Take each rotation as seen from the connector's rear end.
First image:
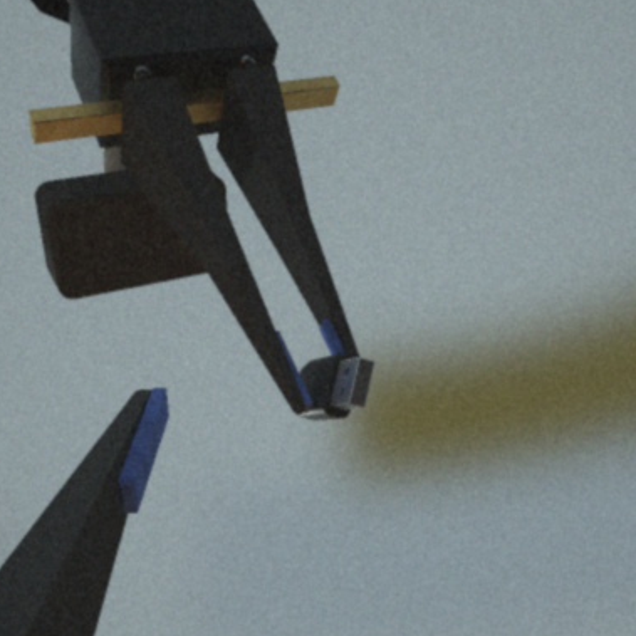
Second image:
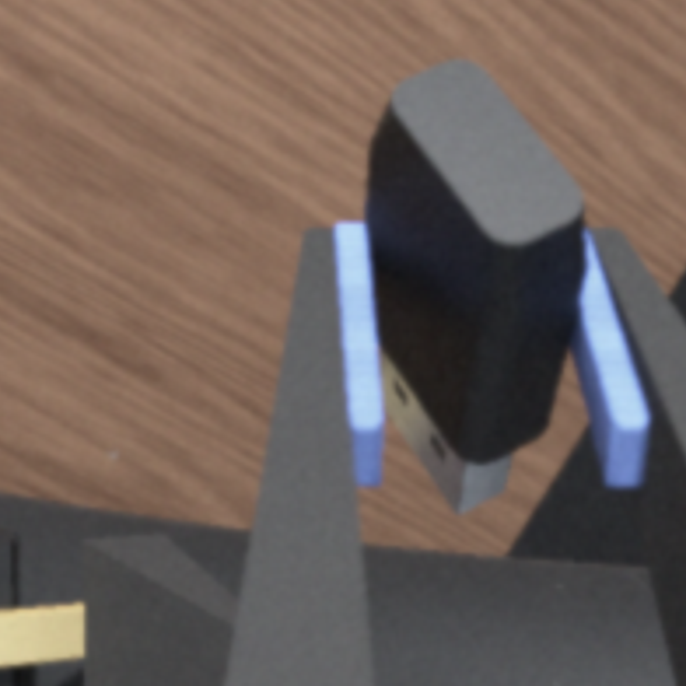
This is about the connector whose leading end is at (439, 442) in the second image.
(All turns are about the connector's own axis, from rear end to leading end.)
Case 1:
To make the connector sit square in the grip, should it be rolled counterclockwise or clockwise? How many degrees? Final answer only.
clockwise, 29 deg
